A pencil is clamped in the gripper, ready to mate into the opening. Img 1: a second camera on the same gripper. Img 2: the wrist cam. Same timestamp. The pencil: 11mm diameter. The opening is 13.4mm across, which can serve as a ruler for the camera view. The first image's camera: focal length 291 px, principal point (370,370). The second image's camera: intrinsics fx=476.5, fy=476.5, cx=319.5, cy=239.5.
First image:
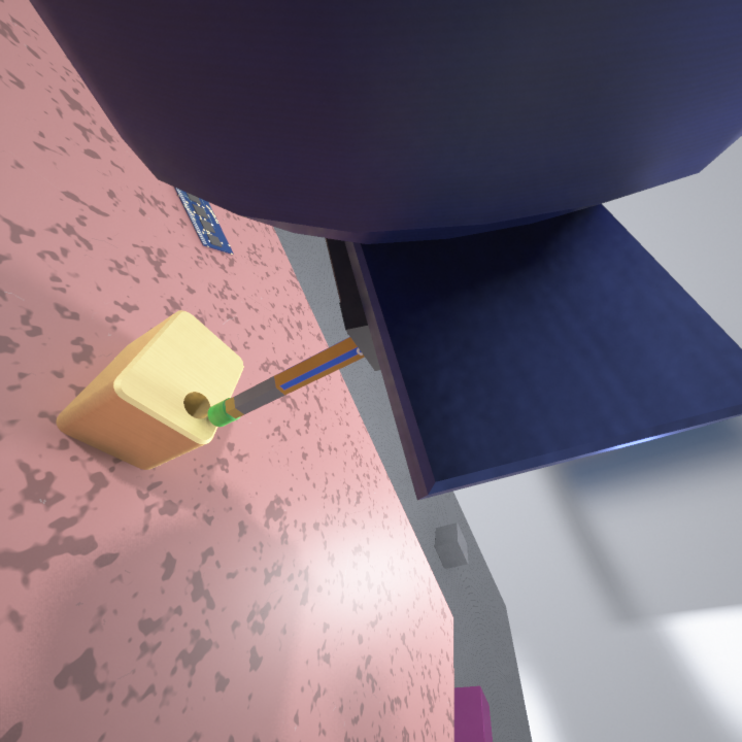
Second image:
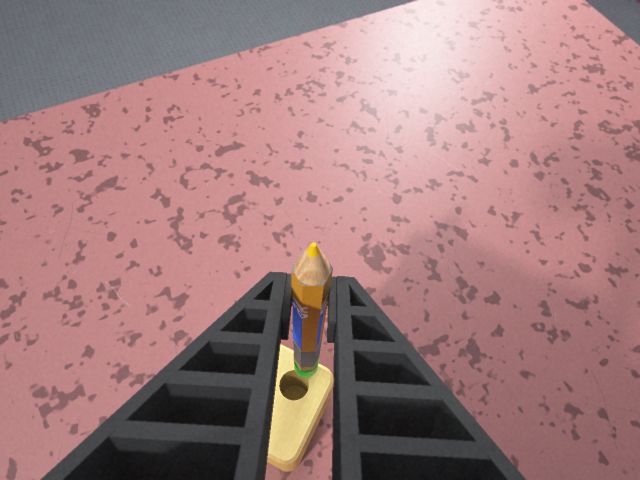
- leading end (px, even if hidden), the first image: (216,416)
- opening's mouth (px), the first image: (197,405)
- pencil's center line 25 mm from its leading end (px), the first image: (255,397)
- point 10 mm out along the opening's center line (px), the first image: (212,397)
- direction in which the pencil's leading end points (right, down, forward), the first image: [-0.86, 0.39, 0.32]
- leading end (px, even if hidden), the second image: (305,365)
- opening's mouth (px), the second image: (294,385)
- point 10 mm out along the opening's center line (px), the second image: (293,379)
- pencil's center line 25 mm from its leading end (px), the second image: (306,351)
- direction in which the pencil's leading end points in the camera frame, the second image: [-0.04, 0.47, 0.88]
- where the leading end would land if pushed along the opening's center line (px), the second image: (305,367)
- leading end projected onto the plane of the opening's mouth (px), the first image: (213,418)

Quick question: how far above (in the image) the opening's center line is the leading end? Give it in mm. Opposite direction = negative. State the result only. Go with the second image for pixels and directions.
8

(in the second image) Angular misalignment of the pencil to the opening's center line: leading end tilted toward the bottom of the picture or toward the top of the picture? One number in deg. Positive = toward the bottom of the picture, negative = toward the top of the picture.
-1

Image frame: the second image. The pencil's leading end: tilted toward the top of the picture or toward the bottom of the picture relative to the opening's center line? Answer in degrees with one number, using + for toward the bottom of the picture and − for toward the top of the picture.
-1

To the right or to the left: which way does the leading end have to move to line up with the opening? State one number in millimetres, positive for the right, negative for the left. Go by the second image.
-5

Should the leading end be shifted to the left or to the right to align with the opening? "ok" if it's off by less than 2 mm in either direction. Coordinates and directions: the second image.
left

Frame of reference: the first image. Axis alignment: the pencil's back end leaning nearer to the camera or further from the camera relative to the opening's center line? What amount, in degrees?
nearer, 2°

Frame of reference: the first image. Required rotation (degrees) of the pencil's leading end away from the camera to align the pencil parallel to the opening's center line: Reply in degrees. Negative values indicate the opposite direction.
-2

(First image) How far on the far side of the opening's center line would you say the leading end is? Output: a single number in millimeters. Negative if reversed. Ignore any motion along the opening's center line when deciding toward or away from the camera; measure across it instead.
4

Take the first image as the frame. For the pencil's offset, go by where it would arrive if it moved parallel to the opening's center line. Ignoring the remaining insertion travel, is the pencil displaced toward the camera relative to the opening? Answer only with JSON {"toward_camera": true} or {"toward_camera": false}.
{"toward_camera": false}
